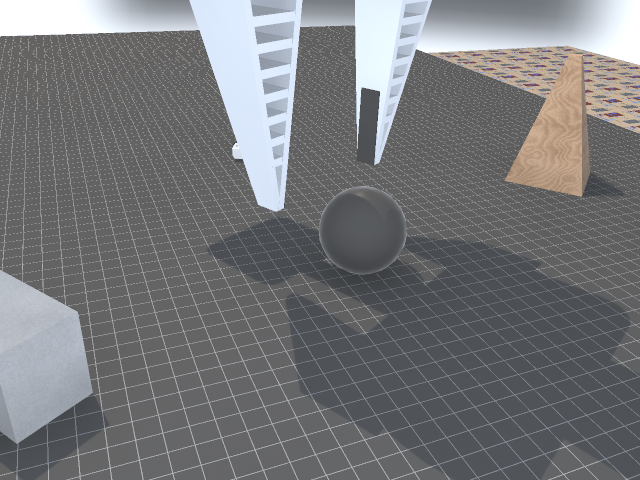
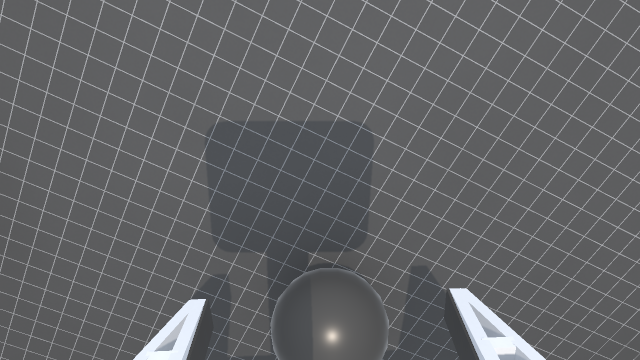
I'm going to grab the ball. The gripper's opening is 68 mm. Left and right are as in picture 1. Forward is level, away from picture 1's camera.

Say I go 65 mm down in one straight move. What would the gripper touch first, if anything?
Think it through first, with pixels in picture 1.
Path of the gripper's tip: (324, 181) to (319, 296)
Height above the table: 38 mm to -27 mm
After 38 mm, a finger hits the table at (267, 275).
Answer: The table
